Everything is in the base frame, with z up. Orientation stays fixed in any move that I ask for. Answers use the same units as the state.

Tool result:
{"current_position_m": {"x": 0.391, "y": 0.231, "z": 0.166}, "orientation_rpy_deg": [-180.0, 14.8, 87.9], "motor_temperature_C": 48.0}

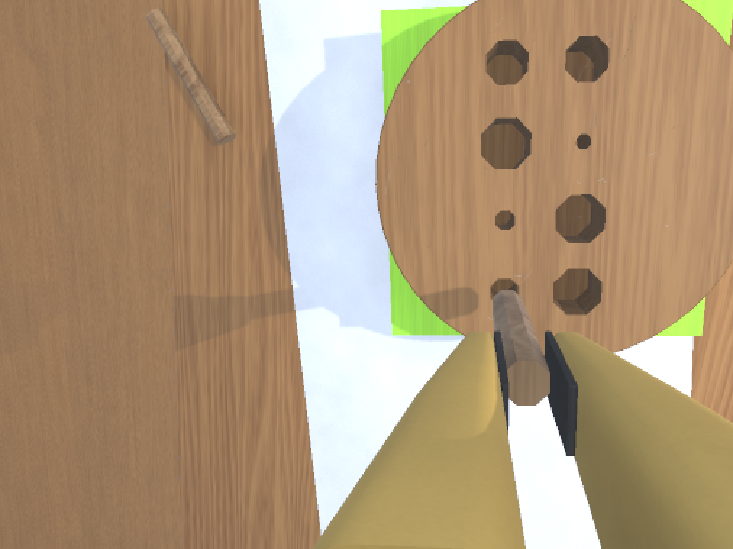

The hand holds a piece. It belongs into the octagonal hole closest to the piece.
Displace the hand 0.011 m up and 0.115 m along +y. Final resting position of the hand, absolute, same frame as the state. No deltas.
{"x": 0.391, "y": 0.346, "z": 0.177}
